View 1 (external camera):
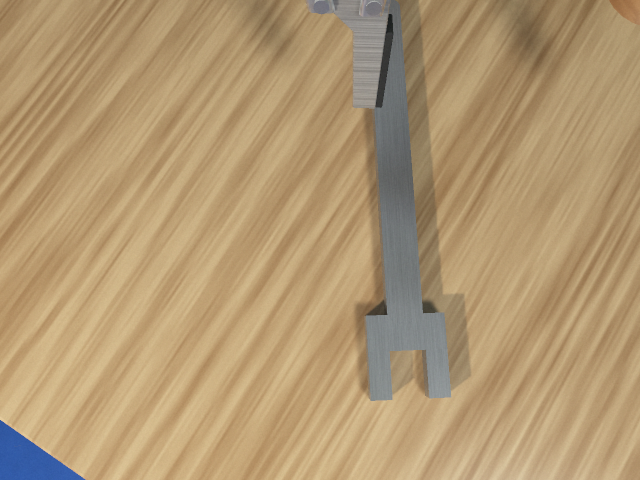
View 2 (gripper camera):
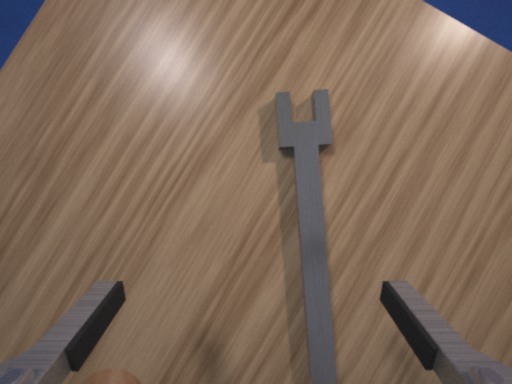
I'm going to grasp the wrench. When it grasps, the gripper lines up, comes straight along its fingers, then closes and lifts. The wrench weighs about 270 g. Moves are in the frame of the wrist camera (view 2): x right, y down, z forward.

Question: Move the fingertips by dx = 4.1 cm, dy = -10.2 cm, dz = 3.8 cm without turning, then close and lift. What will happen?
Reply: The fingers miss it, and close on air.
